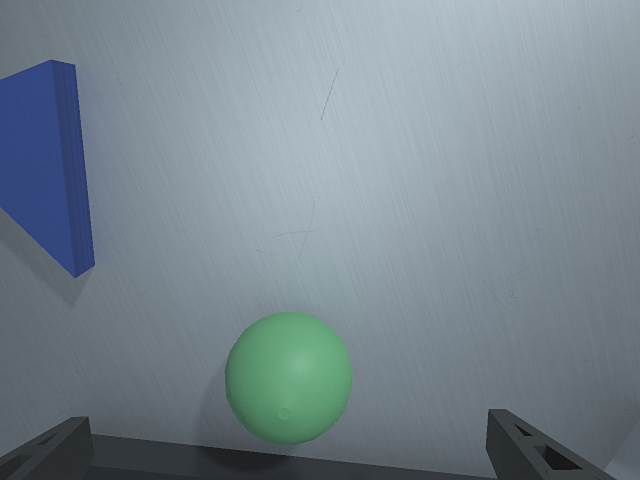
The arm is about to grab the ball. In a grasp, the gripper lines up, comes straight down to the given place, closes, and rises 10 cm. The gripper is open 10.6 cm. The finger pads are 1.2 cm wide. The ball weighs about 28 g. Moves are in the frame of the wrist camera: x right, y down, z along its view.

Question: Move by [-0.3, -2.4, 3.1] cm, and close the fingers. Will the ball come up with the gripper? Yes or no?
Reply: No

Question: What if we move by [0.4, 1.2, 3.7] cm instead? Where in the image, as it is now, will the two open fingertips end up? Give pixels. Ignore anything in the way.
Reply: [154, 427] and [461, 421]

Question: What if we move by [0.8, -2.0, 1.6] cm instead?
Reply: [142, 349] and [495, 342]
